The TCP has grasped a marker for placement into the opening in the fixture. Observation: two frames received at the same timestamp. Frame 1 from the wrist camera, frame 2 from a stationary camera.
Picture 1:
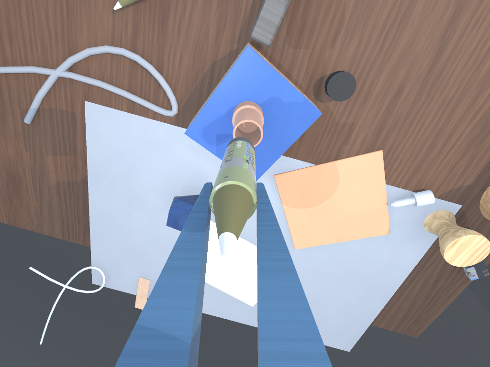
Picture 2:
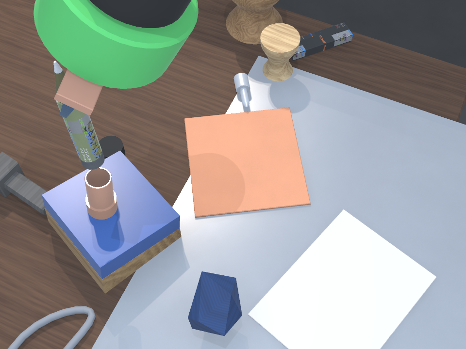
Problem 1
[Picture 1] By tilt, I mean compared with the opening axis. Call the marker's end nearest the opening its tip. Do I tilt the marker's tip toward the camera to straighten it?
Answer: Yes.
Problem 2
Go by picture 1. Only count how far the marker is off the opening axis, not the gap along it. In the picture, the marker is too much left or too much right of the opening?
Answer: Too much left
